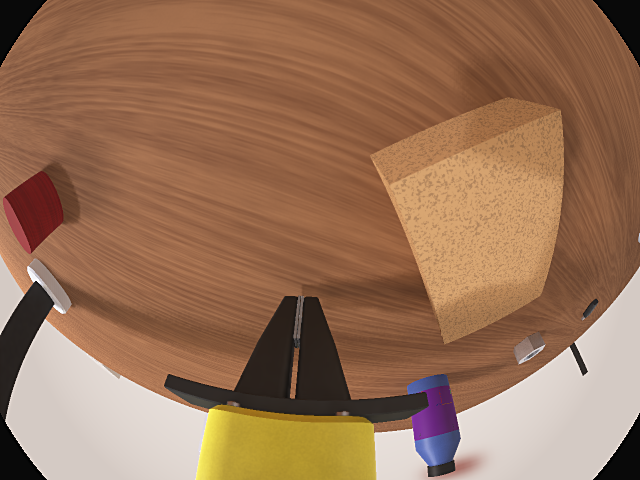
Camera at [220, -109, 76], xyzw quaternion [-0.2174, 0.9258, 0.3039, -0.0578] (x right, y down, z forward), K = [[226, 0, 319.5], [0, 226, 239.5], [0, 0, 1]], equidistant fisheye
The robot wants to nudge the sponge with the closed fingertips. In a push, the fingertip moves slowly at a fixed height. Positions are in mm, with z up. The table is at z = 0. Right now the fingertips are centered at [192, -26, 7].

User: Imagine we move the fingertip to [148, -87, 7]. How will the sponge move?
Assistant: It slides along with almost no turn.
